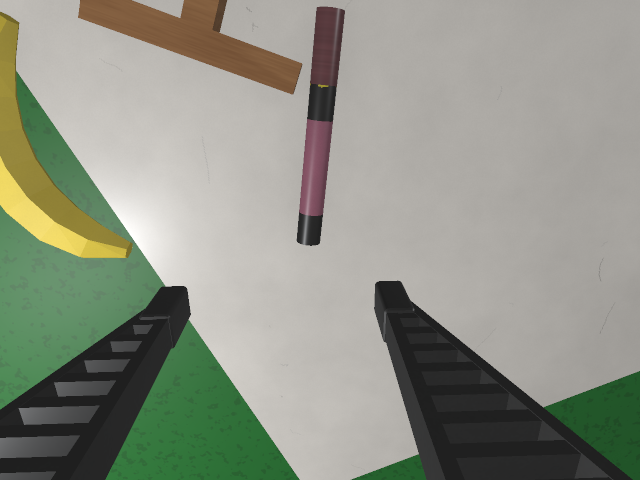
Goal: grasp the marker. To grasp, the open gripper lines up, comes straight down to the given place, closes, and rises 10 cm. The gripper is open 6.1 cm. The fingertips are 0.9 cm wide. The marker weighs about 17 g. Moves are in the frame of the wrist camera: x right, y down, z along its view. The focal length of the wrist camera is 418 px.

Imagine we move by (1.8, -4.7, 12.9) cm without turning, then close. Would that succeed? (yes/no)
no

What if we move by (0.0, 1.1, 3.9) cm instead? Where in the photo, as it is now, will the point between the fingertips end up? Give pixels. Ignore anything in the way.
(290, 312)

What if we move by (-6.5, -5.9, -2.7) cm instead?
(28, 92)

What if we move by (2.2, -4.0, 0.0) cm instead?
(349, 177)

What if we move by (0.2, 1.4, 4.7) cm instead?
(297, 315)

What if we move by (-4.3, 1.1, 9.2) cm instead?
(218, 294)

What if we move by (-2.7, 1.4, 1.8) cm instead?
(216, 330)
